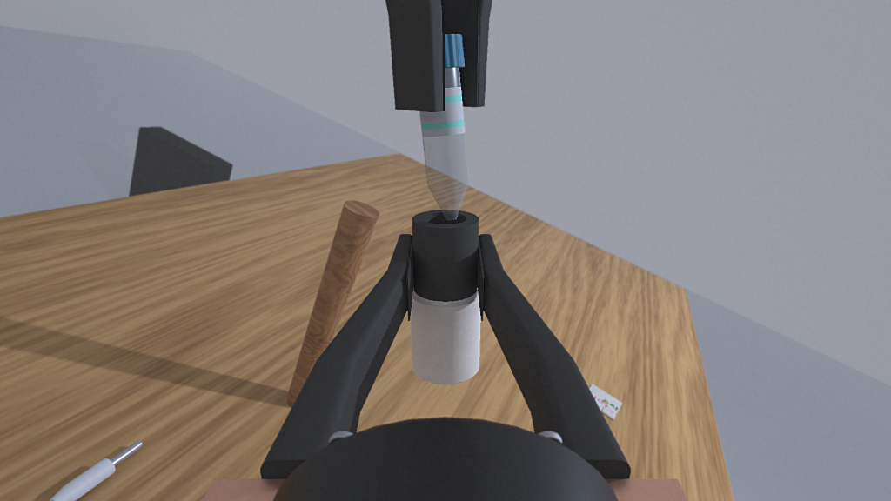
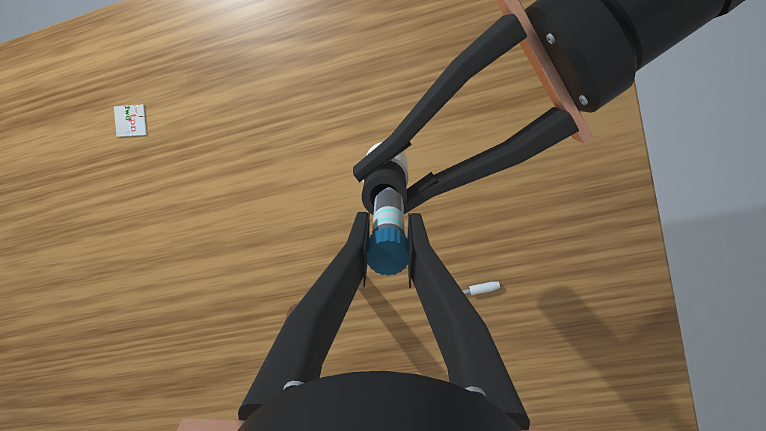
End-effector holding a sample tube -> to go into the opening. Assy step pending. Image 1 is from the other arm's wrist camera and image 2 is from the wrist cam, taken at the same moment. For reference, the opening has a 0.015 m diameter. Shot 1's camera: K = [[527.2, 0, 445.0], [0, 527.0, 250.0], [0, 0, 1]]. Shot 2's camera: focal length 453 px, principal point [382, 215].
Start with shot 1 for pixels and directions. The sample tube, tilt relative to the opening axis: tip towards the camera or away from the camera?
Towards

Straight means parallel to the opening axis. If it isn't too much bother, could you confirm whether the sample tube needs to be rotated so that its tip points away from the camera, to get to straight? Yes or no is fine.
Yes

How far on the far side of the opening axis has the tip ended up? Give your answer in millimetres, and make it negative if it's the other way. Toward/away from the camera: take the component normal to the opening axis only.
-4.6

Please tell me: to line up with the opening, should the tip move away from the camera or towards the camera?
Away

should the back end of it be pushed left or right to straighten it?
right
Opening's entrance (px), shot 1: [445, 218]
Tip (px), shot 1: [451, 219]
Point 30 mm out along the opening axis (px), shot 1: [445, 131]
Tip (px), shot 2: [389, 190]
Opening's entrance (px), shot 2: [384, 197]
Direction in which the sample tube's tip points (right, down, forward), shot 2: [0.02, -0.52, 0.86]
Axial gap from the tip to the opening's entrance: 1.1 mm
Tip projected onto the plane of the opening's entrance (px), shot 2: [389, 189]
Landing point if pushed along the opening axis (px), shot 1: [451, 222]

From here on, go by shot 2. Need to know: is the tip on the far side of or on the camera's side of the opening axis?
Camera's side

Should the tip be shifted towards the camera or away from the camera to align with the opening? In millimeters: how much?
Away, 4.4 mm
